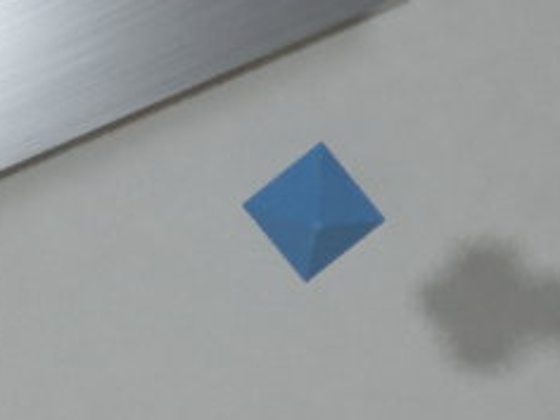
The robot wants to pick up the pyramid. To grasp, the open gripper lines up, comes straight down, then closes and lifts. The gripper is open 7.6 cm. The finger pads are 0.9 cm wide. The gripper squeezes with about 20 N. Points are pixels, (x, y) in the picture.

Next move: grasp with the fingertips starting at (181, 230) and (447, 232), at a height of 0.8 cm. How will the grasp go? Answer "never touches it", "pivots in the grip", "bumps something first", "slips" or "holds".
slips
